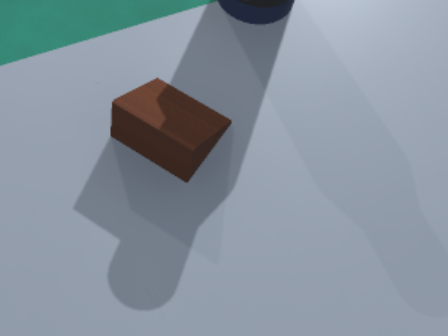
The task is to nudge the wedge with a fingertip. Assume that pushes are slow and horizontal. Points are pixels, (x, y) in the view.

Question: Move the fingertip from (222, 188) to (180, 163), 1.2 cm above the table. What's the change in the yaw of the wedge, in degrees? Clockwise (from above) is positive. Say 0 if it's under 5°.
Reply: 9
